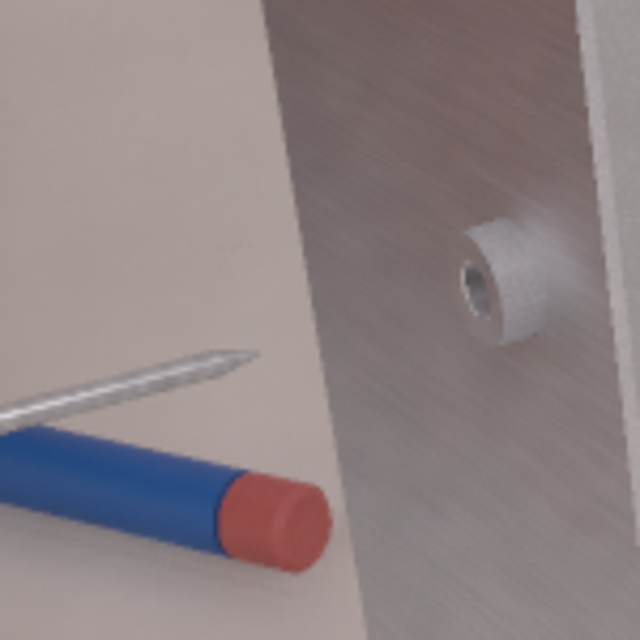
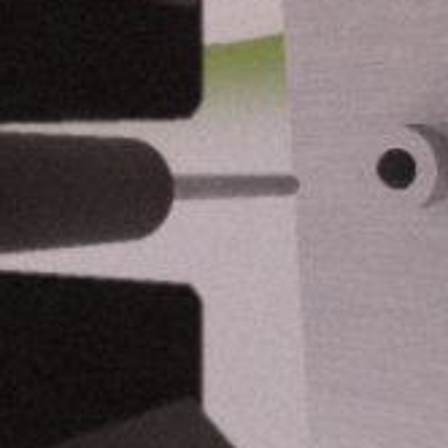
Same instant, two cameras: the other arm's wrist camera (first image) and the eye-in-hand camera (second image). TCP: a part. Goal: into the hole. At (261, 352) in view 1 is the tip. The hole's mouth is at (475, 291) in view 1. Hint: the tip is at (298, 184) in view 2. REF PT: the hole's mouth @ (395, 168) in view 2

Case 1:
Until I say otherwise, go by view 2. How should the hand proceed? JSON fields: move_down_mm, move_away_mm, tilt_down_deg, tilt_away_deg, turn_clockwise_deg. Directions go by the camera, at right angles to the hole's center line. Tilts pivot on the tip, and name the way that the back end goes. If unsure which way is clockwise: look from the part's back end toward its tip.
{"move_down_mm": -0.6, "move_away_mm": 1.2, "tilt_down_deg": 2, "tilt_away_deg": 19, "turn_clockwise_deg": 0}
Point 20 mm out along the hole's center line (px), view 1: (257, 365)
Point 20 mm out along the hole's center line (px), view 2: (282, 181)
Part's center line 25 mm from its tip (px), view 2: (201, 187)
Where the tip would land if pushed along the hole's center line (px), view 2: (406, 172)
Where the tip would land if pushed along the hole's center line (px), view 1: (468, 281)
